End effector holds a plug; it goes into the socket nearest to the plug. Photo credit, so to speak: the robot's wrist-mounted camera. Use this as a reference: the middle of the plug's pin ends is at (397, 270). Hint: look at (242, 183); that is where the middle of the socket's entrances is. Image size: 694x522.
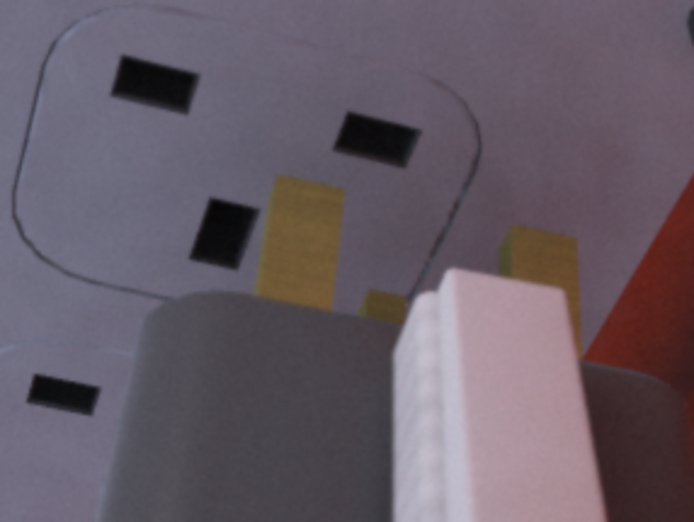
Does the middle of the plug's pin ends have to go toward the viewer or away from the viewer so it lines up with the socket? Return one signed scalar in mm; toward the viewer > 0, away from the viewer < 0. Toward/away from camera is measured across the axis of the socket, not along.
3.1
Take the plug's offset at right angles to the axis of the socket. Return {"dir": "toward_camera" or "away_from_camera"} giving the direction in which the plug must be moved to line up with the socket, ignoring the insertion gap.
{"dir": "toward_camera"}
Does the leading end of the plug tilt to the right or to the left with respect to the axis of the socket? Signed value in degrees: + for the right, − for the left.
3
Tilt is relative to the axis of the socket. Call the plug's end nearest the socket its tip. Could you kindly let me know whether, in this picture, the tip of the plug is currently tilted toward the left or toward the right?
The tip is tilted toward the right.
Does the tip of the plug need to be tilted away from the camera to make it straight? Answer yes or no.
yes
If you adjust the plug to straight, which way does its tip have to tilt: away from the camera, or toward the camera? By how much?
Away from the camera, 10 degrees
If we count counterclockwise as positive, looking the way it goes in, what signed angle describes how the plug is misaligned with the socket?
3°
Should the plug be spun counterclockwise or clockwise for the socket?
Clockwise
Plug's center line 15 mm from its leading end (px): (386, 415)
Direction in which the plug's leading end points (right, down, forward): [0.06, -0.68, 0.73]
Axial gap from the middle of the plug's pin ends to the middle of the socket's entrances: 7.5 mm
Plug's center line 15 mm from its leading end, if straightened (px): (397, 399)
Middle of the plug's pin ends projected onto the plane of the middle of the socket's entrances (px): (397, 214)
